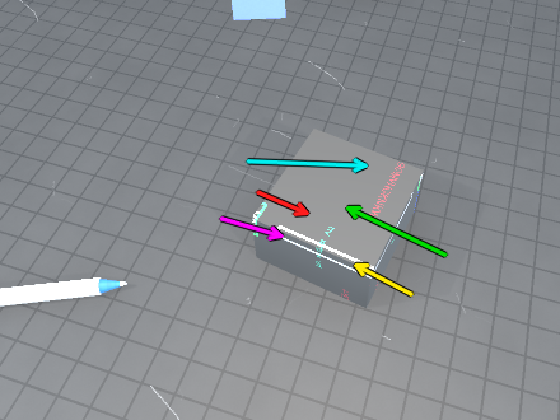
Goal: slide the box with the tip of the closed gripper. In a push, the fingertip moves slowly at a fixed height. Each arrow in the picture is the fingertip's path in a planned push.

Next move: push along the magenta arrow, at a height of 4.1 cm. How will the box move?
It slides, and turns counterclockwise by about 20° (seen from above).
